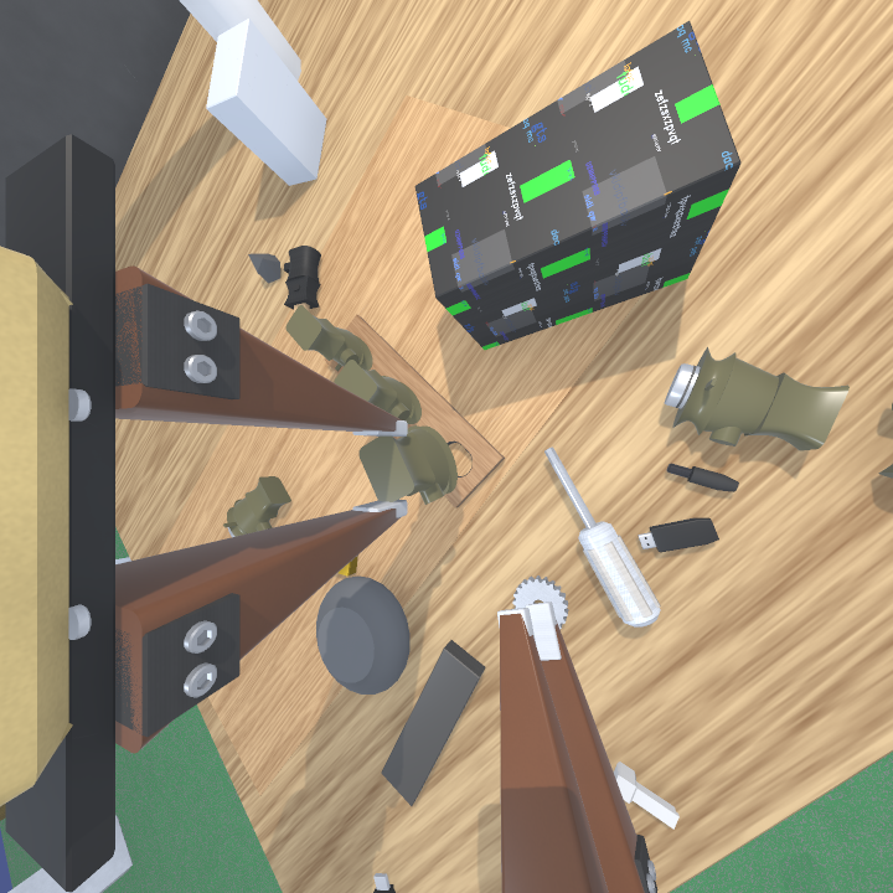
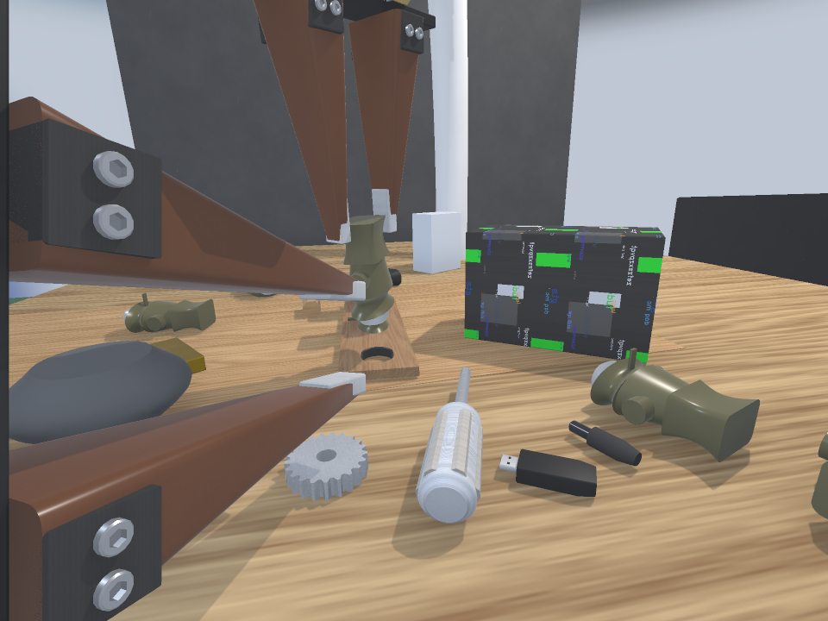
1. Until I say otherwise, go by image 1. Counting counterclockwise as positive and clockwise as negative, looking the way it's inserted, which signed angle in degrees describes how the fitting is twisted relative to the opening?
-21°
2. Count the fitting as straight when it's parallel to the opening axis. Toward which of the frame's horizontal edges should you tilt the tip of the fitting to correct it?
Toward the bottom edge
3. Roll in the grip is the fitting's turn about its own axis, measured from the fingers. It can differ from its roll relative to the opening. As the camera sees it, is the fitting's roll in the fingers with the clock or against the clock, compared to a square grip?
against the clock
